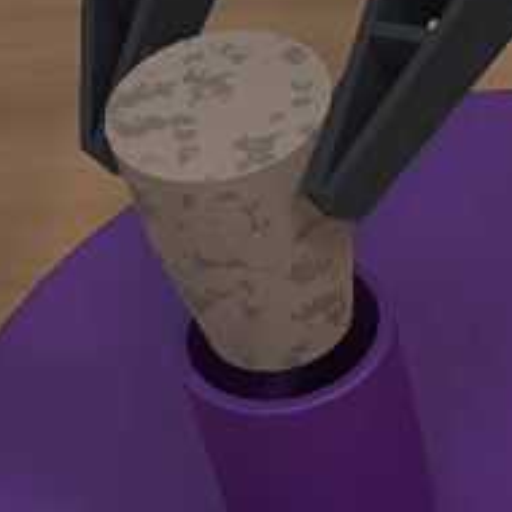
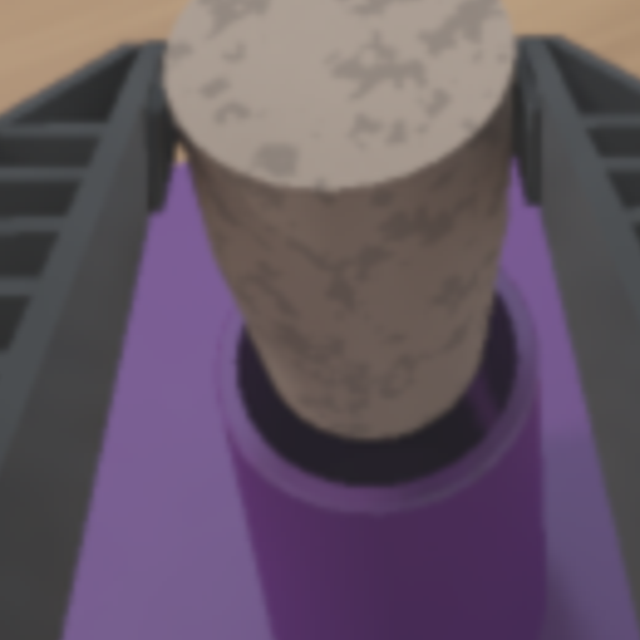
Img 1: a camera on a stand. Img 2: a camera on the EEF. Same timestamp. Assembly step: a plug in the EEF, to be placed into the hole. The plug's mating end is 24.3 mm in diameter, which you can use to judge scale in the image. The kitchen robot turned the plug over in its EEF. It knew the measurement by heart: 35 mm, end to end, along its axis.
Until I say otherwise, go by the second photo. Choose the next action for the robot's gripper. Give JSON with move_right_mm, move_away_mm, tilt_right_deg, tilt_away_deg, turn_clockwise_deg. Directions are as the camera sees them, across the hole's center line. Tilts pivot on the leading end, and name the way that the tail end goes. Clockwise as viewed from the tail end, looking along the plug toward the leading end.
{"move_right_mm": 0.0, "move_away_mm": 0.0, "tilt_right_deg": 0, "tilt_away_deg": 0, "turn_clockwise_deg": 0}
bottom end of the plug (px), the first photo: (279,315)
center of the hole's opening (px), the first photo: (283,327)
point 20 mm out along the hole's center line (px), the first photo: (250,212)
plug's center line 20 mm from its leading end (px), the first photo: (246,199)
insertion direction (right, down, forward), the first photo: [0.08, 0.64, 0.76]
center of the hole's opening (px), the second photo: (375,350)
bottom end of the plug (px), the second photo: (373,335)
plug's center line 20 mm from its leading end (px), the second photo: (354,180)
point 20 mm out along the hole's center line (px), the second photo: (356,198)
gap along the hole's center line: 2.1 mm
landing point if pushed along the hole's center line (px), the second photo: (375,350)
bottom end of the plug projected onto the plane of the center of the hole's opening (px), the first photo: (283,327)
